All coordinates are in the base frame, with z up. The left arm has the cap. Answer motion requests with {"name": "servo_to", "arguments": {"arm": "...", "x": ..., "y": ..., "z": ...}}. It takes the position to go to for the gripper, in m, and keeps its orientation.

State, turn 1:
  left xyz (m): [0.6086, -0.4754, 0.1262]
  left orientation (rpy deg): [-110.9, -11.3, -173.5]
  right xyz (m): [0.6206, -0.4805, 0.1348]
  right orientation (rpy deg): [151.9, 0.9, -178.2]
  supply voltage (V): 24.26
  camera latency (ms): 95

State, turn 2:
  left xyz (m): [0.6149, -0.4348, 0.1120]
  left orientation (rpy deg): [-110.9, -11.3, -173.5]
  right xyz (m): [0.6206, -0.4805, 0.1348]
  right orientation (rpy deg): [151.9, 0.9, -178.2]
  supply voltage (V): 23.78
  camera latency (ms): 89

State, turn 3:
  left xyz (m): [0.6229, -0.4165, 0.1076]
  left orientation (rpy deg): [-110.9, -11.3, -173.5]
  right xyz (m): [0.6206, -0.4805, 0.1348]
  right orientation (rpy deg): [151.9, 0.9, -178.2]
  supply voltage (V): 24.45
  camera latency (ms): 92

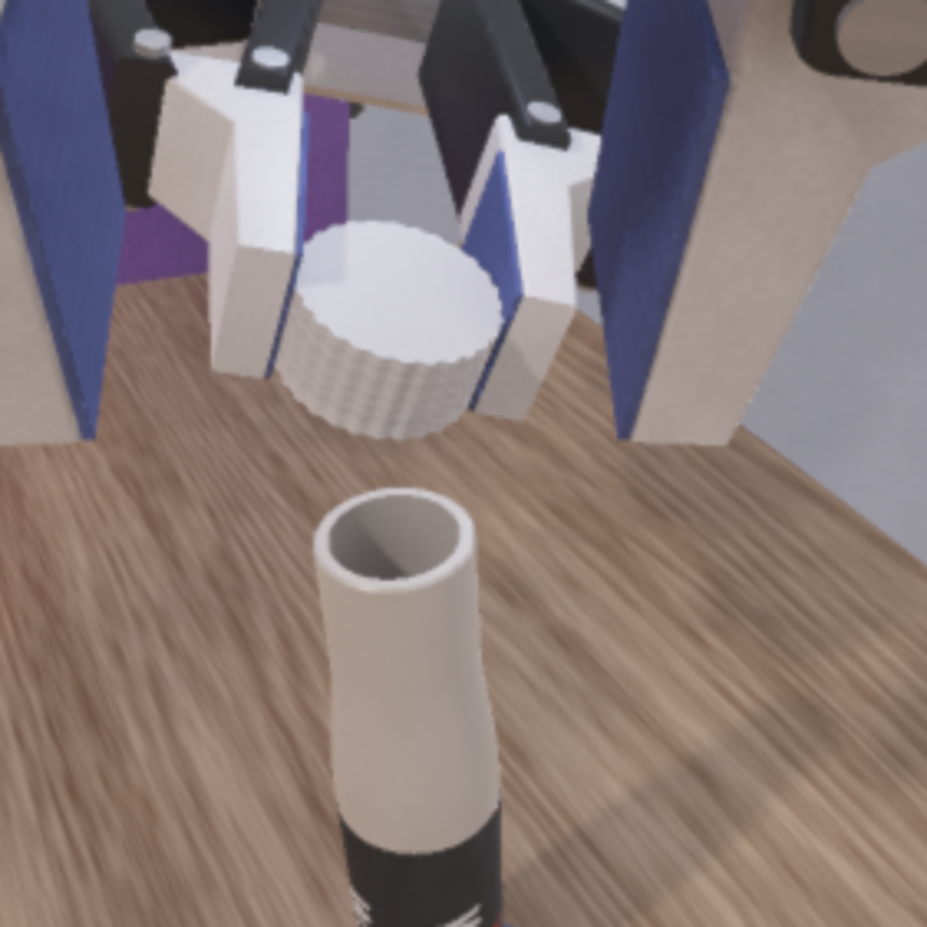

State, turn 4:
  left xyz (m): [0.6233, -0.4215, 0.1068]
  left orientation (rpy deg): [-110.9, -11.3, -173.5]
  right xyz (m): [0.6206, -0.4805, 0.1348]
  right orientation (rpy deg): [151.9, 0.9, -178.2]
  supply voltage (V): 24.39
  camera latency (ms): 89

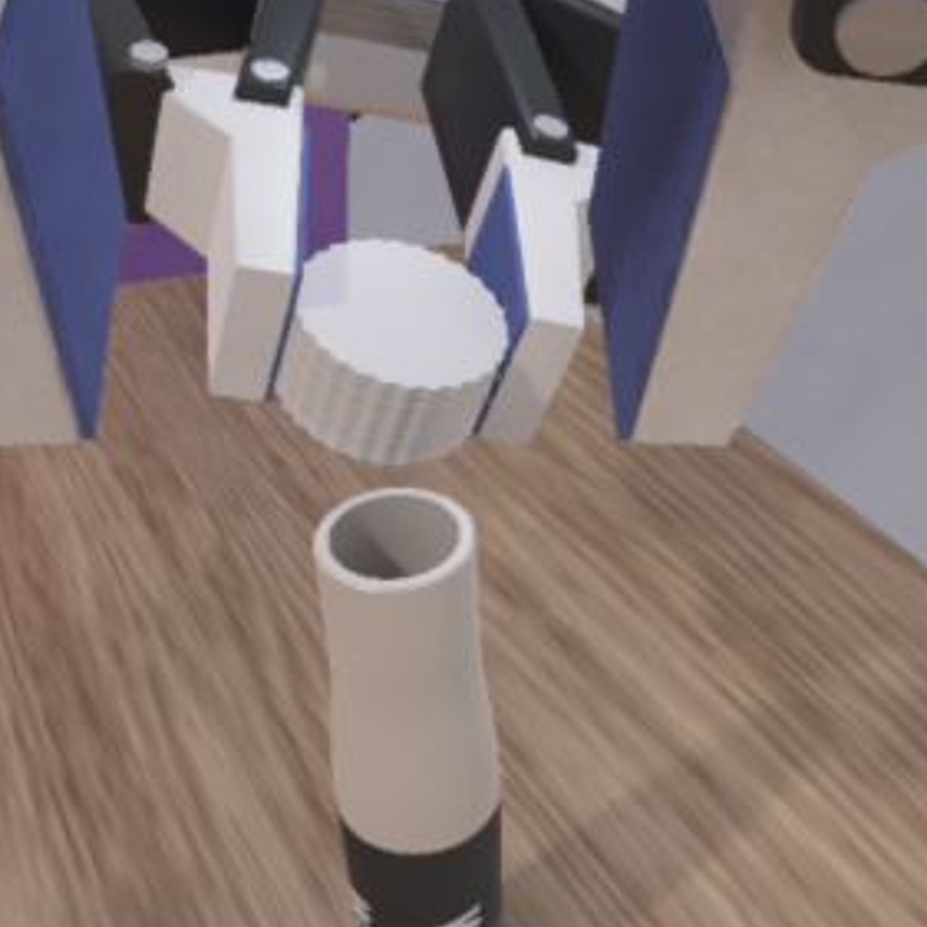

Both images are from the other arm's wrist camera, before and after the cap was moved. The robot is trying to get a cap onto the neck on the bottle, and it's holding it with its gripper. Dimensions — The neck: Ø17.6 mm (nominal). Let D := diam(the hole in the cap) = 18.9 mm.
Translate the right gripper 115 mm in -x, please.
{"name": "servo_to", "arguments": {"arm": "right", "x": 0.5056, "y": -0.4805, "z": 0.1348}}
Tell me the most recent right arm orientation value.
[151.9, 0.9, -178.2]
